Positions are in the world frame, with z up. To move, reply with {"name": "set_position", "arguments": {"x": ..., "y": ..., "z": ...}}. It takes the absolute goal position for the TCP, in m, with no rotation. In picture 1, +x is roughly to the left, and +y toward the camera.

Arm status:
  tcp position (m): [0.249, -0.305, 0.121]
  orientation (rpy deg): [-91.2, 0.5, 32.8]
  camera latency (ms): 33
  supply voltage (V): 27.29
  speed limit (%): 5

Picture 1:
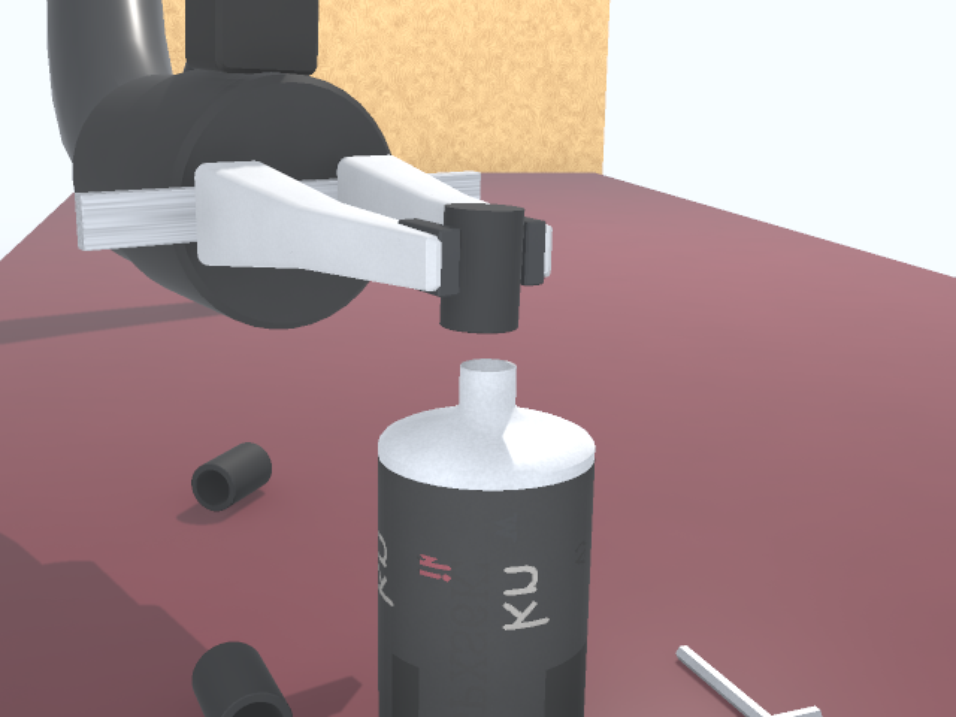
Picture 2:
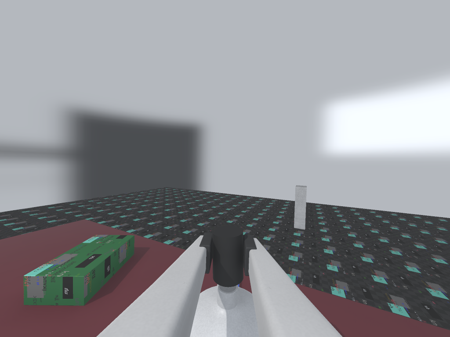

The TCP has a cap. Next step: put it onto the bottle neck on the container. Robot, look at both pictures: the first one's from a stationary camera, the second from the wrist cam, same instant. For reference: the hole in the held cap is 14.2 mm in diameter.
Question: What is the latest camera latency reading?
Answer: 33 ms
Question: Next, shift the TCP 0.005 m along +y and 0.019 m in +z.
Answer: {"name": "set_position", "arguments": {"x": 0.249, "y": -0.300, "z": 0.140}}
